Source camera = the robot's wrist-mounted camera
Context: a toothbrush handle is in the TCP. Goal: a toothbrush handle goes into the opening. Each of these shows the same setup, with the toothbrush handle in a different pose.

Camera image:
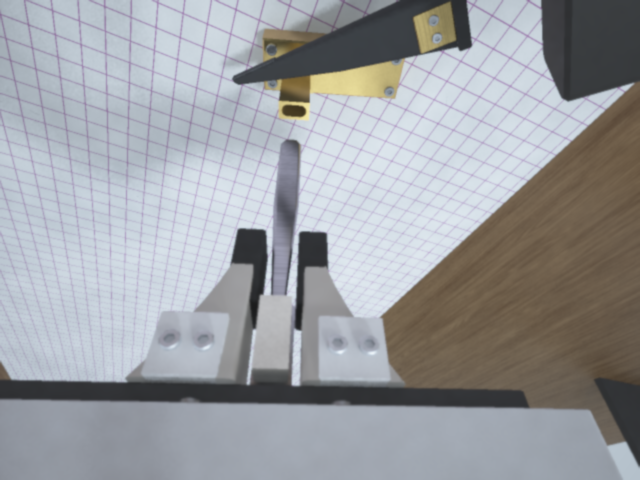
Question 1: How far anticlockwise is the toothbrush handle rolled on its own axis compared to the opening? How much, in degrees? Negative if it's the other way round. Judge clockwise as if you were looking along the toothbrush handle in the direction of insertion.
0
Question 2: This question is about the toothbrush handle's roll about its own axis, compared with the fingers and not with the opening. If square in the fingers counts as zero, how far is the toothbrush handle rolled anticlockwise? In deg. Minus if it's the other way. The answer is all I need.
0
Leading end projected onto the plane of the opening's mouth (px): (294, 111)
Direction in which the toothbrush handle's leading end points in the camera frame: [-0.01, -0.75, 0.67]

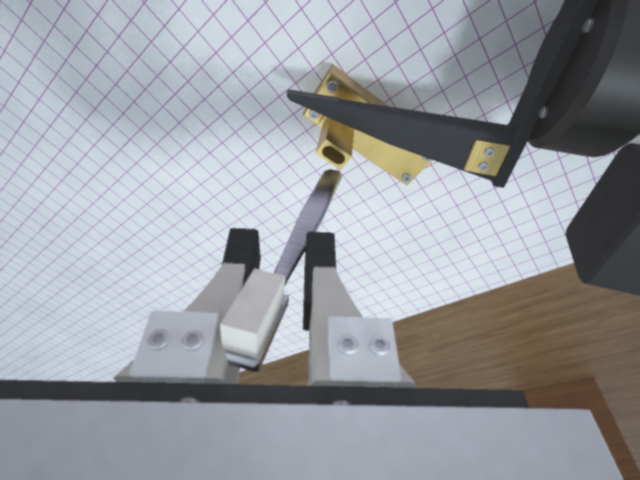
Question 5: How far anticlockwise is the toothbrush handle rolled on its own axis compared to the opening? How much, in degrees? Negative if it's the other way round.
29
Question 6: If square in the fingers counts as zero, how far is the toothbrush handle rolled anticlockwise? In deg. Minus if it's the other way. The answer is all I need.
-2
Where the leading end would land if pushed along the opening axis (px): (335, 161)
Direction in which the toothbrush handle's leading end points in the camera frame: [0.24, -0.56, 0.80]

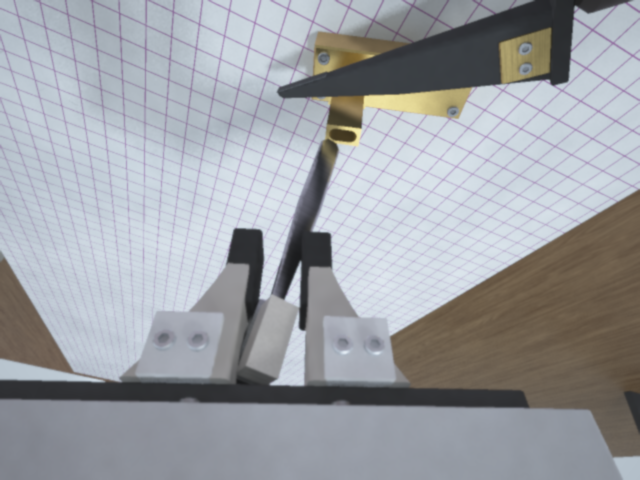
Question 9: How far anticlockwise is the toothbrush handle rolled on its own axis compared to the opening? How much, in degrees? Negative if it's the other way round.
-24
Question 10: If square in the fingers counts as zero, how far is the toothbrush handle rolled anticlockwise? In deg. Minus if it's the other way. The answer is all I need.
-24
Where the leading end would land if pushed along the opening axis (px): (332, 139)
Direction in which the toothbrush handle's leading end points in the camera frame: [0.22, -0.74, 0.64]
